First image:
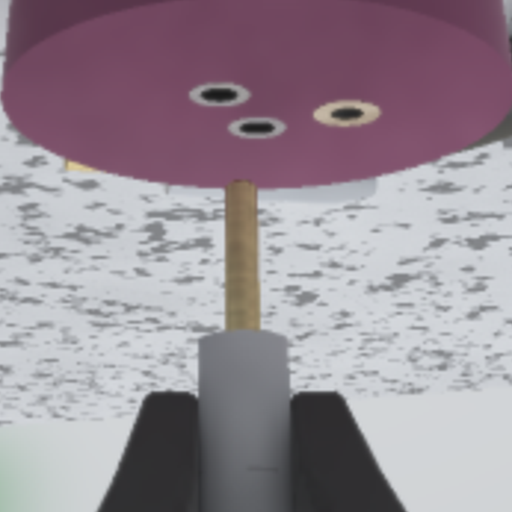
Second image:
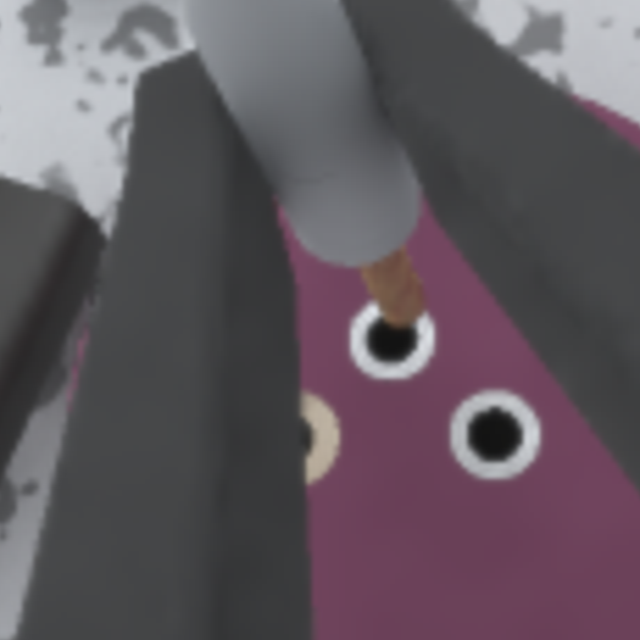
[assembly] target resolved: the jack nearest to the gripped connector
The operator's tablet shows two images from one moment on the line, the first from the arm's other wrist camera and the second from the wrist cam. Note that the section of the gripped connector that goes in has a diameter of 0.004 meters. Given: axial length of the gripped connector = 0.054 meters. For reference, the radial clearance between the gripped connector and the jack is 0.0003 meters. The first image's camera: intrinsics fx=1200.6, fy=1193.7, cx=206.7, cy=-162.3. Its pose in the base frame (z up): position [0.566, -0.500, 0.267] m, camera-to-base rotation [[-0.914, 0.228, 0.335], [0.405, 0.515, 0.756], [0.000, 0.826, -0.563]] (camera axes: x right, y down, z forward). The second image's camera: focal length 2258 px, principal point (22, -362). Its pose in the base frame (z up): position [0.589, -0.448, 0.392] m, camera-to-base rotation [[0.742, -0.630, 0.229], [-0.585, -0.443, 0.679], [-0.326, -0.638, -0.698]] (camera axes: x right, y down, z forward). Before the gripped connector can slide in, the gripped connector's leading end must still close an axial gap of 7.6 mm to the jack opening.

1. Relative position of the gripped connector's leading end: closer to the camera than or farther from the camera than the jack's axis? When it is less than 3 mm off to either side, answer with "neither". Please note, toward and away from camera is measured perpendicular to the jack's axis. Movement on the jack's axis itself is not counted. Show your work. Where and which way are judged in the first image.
The first image: tip at (240, 183), jack at (257, 127)
The second image: tip at (404, 306), jack at (392, 338)
Let g be the gap along the axis, d the offset away from the first image's camera, and s the offset to the right in the first image
s ≈ -2.1 mm
In the first image it looks 6.5 mm out along the axis: 0.94 g + 0.35 d = 6.5
In the second image it looks 1.8 mm out along the axis: 0.45 g + 0.89 d + 0.04 s = 1.8
Solving: g = 7.5 mm, d = -1.7 mm
Answer: neither
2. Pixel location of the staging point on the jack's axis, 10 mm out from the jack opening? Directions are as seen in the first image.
(258, 206)
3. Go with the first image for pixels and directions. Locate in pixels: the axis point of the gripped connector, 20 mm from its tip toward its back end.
(243, 358)
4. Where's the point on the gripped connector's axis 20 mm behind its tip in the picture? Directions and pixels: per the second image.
(348, 191)
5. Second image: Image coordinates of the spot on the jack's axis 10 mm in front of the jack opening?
(365, 286)
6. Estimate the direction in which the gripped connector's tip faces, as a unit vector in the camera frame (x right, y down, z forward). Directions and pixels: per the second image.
[0.33, 0.64, 0.70]
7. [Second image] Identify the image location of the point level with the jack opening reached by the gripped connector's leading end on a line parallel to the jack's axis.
(423, 345)
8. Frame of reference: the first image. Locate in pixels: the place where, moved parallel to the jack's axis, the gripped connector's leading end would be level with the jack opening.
(239, 123)
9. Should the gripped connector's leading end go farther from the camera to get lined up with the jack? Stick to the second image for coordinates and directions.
Yes
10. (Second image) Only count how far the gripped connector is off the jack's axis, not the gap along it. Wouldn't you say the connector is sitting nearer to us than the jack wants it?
Yes
